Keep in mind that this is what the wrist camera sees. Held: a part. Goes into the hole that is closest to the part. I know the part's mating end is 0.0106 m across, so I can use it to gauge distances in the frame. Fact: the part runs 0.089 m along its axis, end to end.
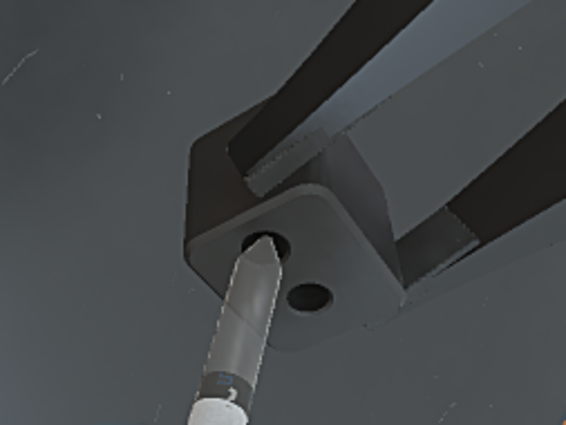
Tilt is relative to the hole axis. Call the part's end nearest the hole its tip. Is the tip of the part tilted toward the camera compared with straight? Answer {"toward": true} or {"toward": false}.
{"toward": false}
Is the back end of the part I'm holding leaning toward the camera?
Yes.
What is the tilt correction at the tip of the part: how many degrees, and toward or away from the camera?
2° toward the camera
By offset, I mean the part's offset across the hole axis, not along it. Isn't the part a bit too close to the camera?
Yes
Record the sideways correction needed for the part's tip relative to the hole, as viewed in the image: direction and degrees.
Left, 12°
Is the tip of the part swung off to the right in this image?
Yes.
